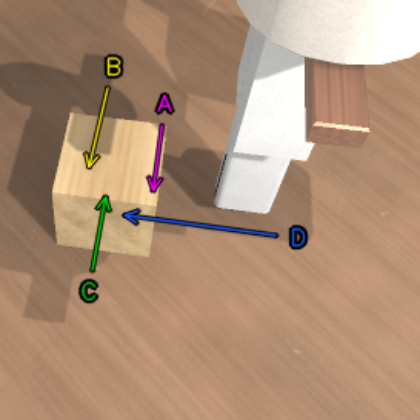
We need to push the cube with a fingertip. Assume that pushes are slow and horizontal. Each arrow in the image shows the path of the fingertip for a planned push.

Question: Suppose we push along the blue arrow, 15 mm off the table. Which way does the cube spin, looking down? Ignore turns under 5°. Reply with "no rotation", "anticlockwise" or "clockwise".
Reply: clockwise
